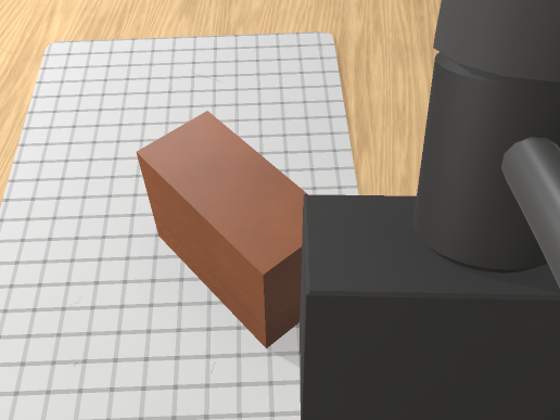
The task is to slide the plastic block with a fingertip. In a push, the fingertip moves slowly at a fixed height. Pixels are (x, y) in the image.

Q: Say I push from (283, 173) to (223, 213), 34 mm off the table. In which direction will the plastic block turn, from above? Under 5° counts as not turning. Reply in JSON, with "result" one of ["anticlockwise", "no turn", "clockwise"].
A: {"result": "anticlockwise"}
